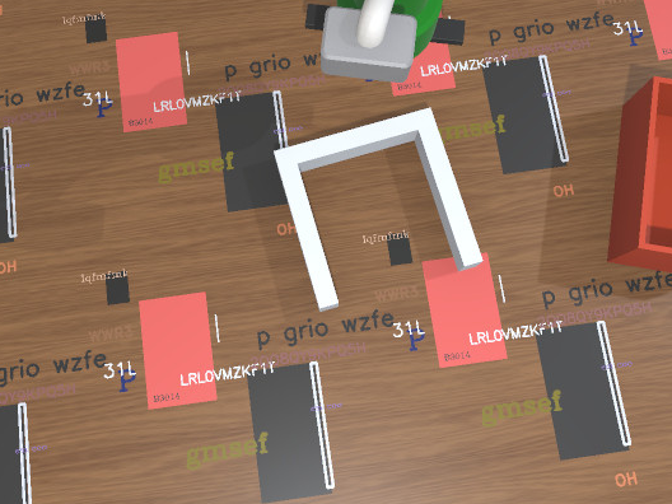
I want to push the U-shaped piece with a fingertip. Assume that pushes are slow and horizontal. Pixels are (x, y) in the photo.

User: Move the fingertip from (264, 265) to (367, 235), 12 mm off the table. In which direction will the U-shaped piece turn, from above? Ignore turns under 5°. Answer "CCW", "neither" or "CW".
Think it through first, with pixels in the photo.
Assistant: In the photo, it goes mostly right.
The center of mass is at (369, 190).
The push's line passes below the center of mass.
Pushing right, below the center of mass, turns it counterclockwise.
Answer: CCW
